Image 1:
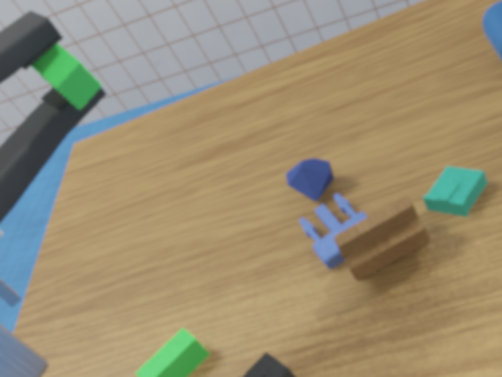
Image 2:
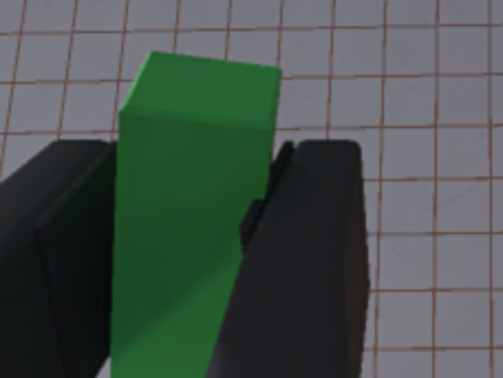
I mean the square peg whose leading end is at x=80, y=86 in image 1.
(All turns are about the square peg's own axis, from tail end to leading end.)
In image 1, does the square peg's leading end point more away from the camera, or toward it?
Toward
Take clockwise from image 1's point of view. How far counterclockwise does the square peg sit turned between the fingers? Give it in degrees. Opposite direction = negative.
8
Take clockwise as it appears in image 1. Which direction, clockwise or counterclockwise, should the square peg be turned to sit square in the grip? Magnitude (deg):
Clockwise, 8 degrees
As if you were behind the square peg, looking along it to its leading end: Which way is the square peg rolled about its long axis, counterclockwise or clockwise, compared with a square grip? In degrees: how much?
Clockwise, 8 degrees
